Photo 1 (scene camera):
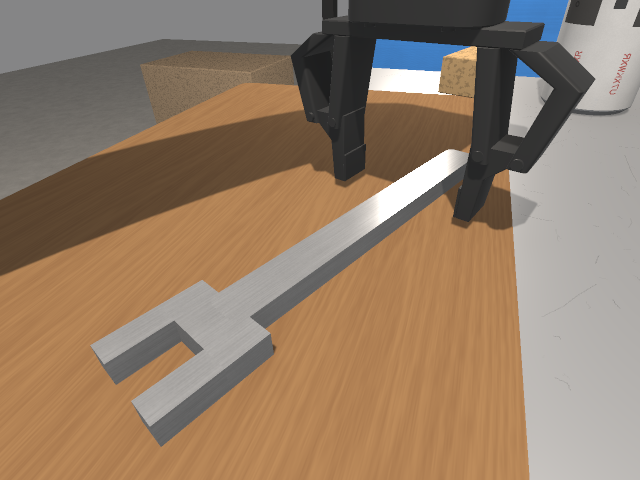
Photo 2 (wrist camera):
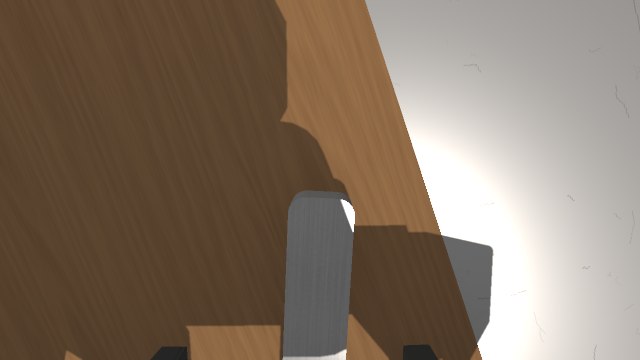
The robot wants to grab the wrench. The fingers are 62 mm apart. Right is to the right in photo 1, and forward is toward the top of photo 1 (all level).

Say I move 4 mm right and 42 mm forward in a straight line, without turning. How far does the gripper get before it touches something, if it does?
About 28 mm
